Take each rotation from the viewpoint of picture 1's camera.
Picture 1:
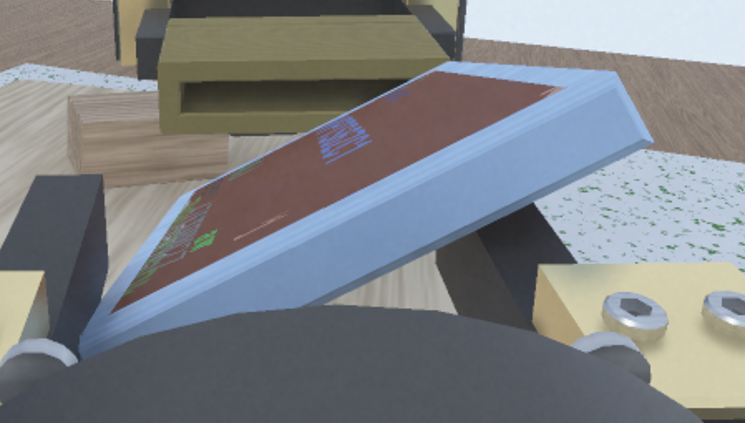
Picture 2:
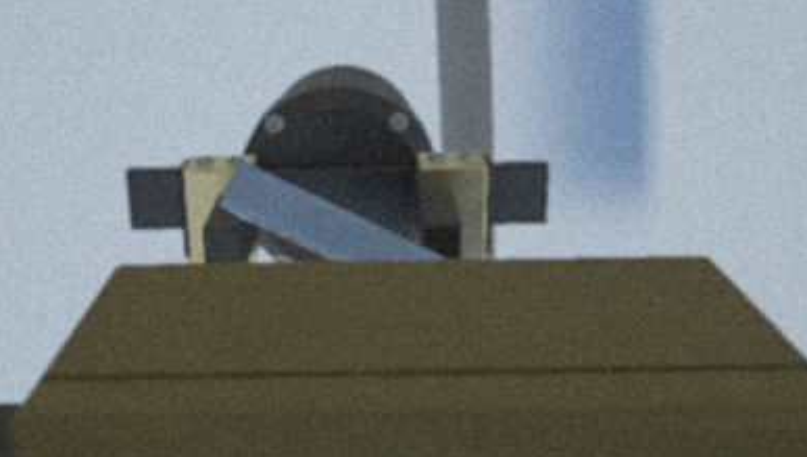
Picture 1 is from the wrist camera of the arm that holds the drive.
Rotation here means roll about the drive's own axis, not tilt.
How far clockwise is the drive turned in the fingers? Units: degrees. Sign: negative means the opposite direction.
-26
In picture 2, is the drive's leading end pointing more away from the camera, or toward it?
Toward
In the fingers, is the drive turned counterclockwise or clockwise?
Counterclockwise
